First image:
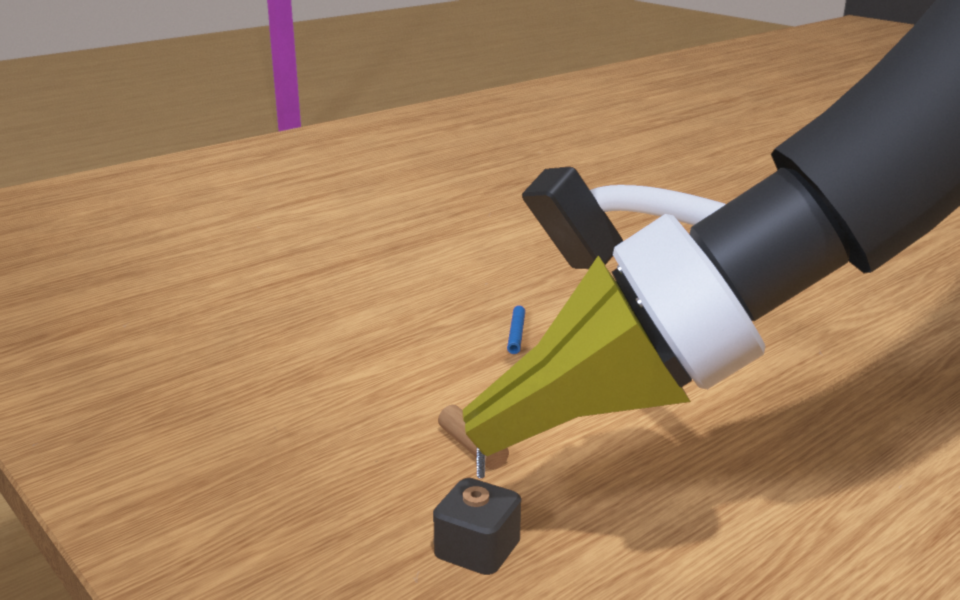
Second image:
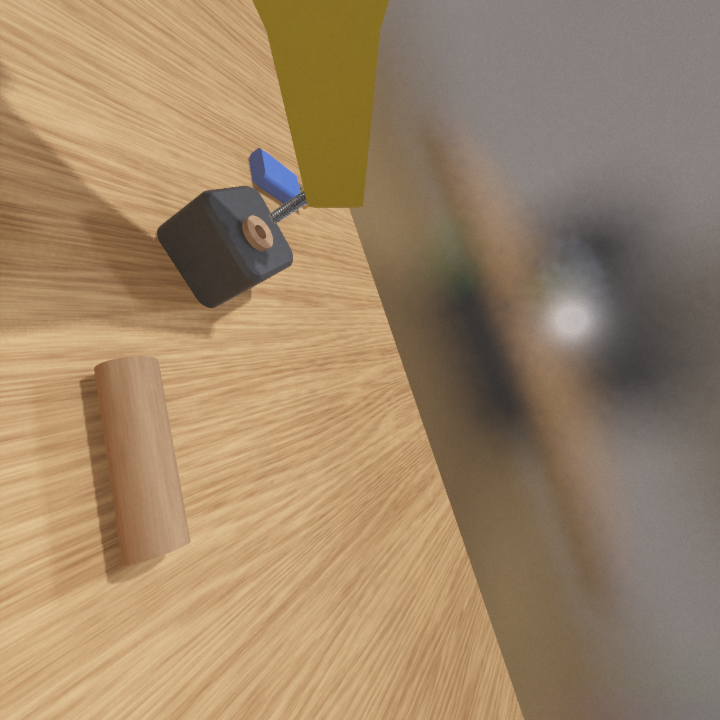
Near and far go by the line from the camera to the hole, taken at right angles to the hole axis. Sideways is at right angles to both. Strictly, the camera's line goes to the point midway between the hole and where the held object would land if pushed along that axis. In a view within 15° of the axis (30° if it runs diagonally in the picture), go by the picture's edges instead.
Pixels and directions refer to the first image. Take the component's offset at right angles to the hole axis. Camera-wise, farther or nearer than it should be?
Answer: Farther
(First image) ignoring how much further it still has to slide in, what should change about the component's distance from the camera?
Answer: make it closer
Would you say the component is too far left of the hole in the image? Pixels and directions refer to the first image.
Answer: No
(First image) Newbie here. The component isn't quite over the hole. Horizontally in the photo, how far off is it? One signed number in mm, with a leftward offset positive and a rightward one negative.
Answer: -2 mm
